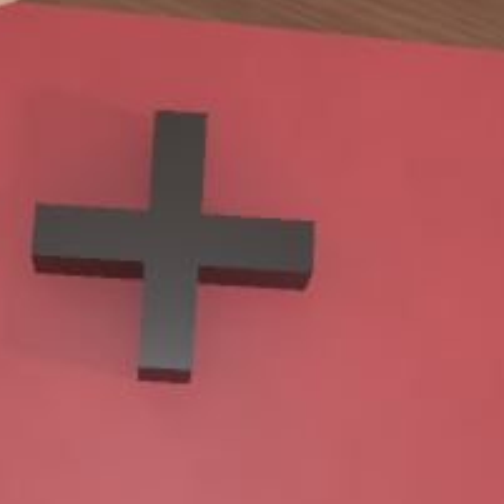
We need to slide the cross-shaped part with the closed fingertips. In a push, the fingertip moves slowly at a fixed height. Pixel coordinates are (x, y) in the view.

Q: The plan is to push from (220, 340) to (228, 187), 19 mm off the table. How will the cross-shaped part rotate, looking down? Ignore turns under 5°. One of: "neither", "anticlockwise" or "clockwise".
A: anticlockwise
